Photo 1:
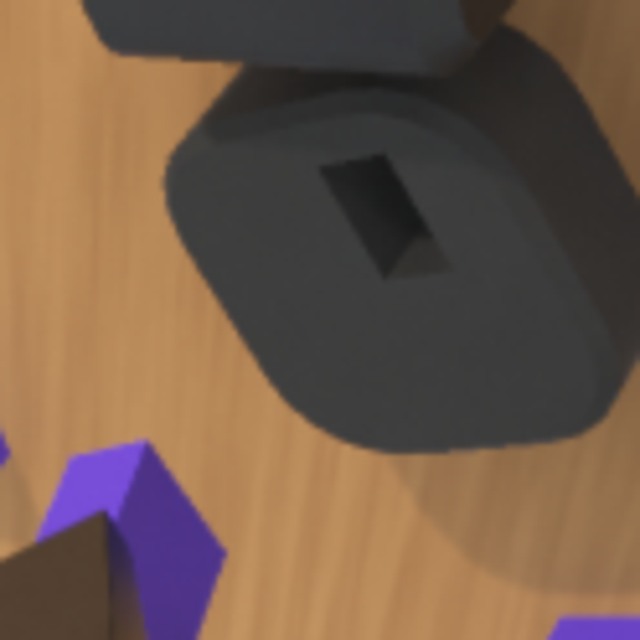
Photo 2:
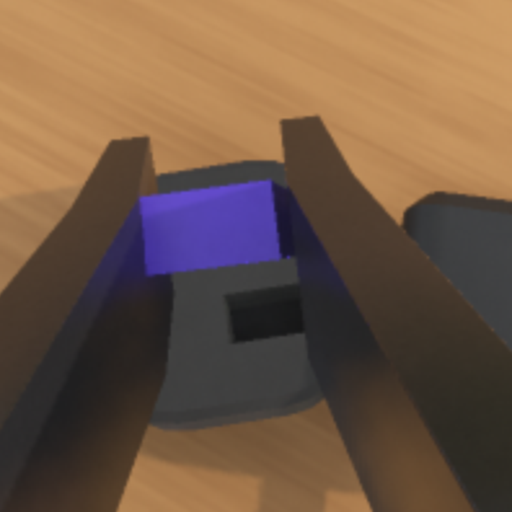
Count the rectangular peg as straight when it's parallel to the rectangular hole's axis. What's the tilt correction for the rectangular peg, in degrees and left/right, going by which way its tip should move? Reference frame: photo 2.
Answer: 3.0° left

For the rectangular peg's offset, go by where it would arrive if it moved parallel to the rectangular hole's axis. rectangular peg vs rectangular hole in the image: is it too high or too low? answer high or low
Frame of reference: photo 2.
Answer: high

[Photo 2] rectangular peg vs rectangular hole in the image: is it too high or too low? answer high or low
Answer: high

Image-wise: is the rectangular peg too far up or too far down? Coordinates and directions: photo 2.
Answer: Too far up

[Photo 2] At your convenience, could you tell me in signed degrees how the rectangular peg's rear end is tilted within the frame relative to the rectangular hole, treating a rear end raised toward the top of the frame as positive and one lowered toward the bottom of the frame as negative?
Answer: -13.2°
